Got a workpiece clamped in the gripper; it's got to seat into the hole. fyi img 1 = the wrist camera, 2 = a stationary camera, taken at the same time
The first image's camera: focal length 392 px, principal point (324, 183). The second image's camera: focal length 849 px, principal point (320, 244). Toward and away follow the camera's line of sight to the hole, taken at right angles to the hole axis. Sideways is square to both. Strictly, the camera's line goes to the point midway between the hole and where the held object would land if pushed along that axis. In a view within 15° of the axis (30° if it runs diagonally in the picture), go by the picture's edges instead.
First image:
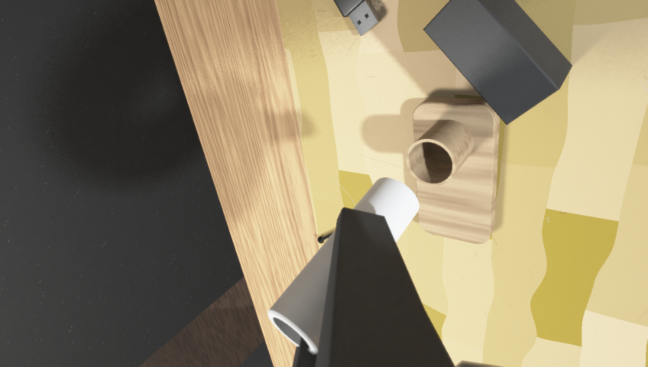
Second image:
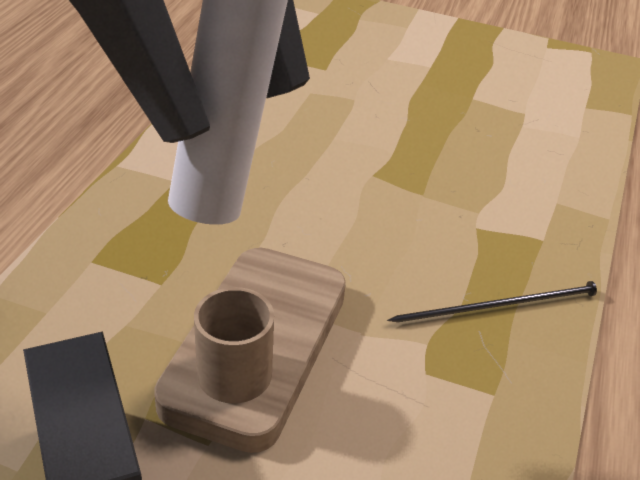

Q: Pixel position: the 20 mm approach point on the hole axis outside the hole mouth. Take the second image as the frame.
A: (233, 263)

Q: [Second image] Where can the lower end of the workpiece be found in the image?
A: (204, 206)

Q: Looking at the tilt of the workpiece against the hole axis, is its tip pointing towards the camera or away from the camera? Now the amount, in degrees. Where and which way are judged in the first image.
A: Towards, 15°

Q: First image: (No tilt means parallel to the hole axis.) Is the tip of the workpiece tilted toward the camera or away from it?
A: toward

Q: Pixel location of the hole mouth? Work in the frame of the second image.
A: (234, 315)

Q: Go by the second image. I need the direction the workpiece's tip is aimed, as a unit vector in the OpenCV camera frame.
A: [-0.24, 0.85, 0.47]

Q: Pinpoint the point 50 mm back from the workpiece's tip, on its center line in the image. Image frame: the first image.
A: (309, 309)

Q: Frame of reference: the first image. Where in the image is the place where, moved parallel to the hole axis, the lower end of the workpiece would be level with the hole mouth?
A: (440, 150)

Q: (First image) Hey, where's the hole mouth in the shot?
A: (429, 163)

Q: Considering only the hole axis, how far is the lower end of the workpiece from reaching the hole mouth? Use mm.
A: 43.1 mm

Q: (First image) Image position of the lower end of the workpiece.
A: (395, 197)

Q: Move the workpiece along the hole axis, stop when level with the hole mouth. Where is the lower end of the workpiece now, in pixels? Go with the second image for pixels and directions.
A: (209, 326)

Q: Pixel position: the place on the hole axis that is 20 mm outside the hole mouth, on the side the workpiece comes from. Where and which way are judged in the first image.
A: (411, 183)

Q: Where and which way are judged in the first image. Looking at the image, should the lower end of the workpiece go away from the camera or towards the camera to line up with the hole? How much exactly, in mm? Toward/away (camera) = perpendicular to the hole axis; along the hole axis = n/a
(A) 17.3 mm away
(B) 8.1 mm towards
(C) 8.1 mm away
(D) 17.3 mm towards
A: C

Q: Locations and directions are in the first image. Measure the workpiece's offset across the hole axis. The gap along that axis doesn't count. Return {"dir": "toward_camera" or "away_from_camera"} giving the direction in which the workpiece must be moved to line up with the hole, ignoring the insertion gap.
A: {"dir": "away_from_camera"}

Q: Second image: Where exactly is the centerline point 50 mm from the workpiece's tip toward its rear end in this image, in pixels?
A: (243, 7)

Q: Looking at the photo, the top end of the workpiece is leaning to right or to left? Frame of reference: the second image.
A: right
